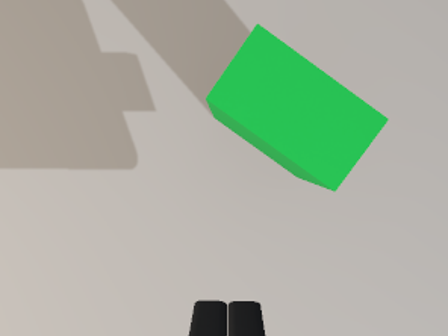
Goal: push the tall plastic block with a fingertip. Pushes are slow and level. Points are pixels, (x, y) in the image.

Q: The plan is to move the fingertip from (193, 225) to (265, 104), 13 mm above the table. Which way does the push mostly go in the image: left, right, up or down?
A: up

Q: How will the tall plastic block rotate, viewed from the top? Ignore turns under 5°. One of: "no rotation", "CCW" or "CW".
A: CW
